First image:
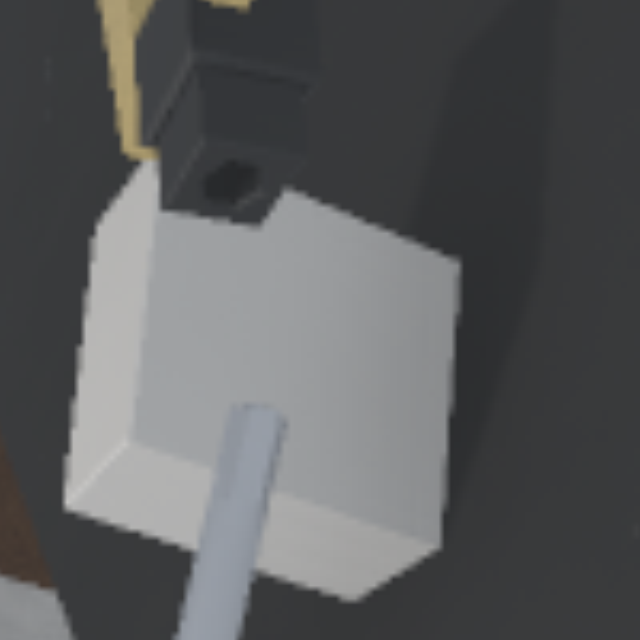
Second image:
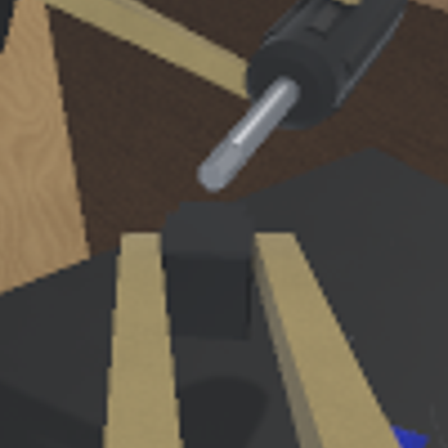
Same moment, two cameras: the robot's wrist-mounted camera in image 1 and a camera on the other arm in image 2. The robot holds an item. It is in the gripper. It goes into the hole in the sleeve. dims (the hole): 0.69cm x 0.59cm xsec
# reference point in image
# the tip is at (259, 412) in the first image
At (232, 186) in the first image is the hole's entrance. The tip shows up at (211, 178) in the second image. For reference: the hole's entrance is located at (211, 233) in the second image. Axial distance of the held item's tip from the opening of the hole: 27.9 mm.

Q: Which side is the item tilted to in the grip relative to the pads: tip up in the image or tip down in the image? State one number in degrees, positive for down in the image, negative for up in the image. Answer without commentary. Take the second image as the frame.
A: 14
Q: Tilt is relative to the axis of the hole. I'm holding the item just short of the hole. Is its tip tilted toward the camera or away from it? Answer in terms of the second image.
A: Away from the camera.
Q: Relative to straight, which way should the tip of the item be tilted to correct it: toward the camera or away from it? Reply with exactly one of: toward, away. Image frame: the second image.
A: toward
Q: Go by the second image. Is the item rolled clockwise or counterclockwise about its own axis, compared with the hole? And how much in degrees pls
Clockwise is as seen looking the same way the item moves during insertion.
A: Hard to tell from this view: probably between 9° clockwise and 20° counterclockwise. I'd look again from closer, or from another side.
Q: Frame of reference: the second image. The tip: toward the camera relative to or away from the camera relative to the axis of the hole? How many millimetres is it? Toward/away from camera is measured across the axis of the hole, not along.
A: away, 0.8 mm
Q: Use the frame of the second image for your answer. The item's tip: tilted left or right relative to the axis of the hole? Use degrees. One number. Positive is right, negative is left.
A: -19
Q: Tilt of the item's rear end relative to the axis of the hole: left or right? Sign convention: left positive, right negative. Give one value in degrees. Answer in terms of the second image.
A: -19
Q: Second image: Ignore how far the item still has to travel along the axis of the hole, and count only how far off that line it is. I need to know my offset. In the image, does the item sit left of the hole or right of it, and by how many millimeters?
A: Left of it, 1.3 mm
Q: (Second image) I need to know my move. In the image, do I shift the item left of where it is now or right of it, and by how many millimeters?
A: Right of it, 1.3 mm
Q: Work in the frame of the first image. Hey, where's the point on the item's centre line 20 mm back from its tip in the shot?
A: (215, 602)
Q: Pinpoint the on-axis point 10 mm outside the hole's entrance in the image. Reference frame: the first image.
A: (237, 267)
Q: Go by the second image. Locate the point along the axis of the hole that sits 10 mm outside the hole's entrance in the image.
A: (214, 210)
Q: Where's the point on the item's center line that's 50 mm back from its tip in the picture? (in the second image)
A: (295, 79)
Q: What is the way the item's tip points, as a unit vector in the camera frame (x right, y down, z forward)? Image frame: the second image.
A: [-0.48, 0.49, -0.73]
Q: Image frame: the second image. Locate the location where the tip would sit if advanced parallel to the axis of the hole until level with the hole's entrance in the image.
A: (203, 237)
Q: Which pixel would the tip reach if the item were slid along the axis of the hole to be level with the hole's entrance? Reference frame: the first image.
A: (244, 179)
